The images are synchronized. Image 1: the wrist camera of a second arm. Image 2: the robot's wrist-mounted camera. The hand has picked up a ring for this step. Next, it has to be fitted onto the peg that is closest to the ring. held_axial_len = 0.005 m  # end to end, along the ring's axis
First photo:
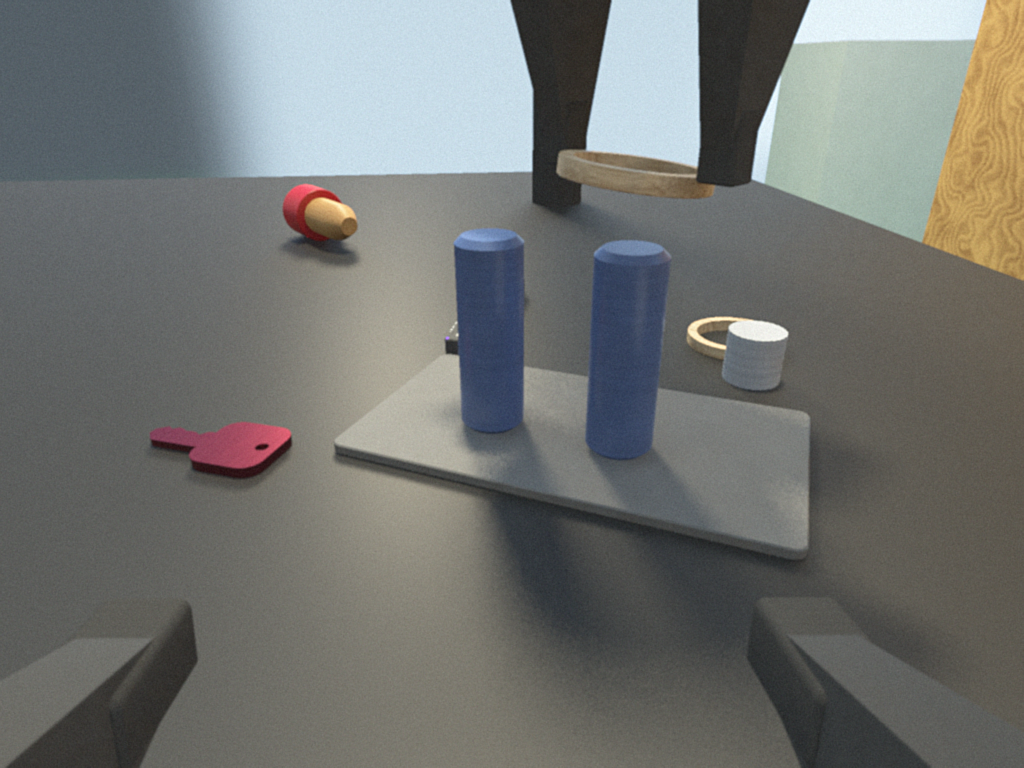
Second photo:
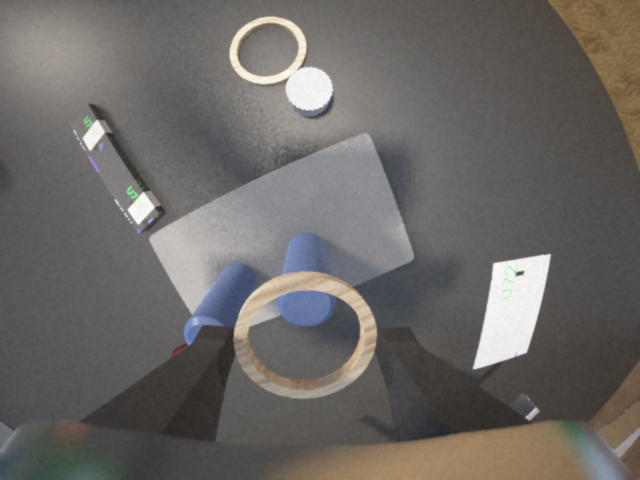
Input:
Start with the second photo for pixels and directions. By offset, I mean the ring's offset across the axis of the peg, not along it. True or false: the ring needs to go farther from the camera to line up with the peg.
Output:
False
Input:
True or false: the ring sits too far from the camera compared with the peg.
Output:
True
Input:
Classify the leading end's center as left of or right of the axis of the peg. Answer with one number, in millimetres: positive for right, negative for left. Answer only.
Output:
-0.4
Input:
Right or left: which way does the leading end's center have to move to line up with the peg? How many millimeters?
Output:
0.4 mm right
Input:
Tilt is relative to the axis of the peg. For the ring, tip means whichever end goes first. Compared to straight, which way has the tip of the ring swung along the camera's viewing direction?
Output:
Away from the camera
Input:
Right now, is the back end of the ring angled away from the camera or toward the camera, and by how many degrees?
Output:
Toward the camera, 5 degrees
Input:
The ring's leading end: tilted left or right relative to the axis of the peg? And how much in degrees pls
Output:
4 deg left
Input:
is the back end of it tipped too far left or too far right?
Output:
right
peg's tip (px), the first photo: (632,247)
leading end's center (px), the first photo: (633,182)
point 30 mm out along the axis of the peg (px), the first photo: (642,118)
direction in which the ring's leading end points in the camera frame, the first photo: [-0.11, 0.90, 0.43]
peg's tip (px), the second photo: (306,305)
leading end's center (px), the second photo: (305,336)
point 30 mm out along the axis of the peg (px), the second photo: (306,368)
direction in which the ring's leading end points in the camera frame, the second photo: [-0.12, -0.18, 0.98]
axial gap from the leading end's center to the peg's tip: 15.7 mm
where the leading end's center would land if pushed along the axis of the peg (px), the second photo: (305,308)
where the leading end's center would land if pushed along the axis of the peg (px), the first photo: (629,248)
